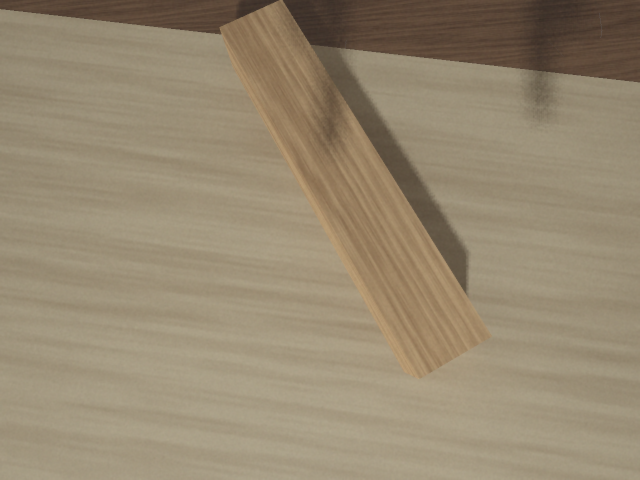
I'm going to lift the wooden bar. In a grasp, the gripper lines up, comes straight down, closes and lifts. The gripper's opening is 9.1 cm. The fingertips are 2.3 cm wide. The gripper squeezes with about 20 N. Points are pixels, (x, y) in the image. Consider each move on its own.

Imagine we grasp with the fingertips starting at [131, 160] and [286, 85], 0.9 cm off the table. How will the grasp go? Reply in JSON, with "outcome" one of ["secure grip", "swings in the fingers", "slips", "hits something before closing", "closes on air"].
{"outcome": "hits something before closing"}

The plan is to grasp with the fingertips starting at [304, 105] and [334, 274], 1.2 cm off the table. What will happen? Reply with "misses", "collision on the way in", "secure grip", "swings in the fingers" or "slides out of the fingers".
collision on the way in

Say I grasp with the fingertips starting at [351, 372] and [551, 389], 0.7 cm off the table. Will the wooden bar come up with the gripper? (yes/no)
no
